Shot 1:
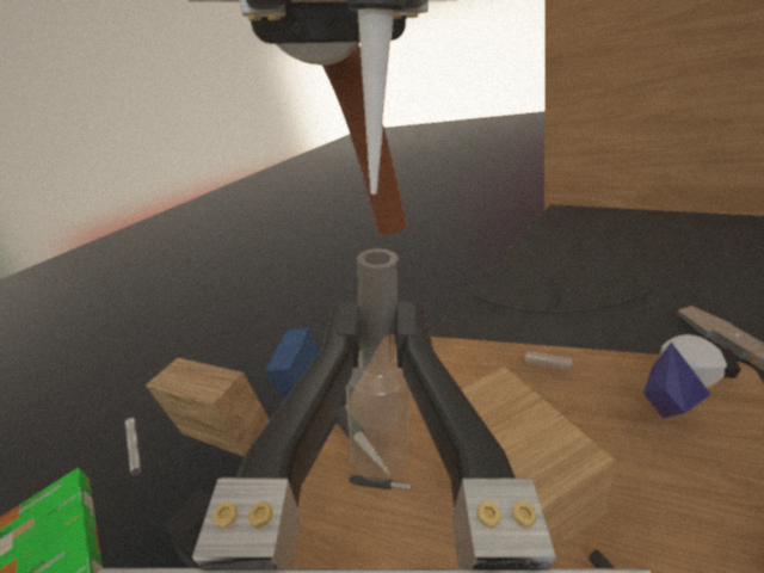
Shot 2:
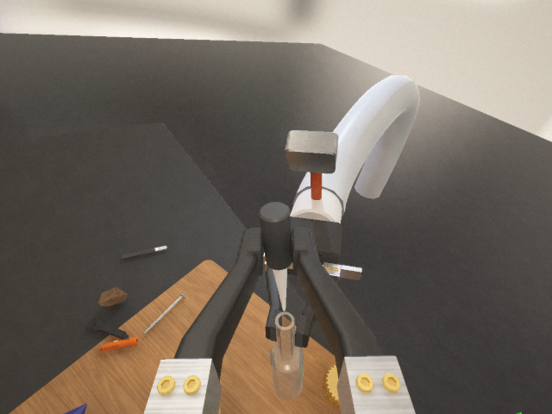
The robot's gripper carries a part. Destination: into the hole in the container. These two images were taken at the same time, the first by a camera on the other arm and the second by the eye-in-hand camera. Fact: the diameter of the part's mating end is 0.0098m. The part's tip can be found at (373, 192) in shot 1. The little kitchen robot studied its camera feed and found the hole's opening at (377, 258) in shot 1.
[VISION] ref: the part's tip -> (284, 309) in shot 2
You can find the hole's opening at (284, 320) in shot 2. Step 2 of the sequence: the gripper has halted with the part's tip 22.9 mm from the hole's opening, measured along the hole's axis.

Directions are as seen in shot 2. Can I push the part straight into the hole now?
Not yet. Move the part 0.5 cm away from the viewer. Then guide it straight in.
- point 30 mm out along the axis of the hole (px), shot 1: (376, 176)
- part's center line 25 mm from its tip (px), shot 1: (374, 114)
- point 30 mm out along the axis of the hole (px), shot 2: (283, 297)
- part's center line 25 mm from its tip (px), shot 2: (282, 287)
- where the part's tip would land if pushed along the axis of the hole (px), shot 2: (285, 326)
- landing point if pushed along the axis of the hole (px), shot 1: (374, 252)
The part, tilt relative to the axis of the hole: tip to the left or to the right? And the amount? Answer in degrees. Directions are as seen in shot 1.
1.4° left
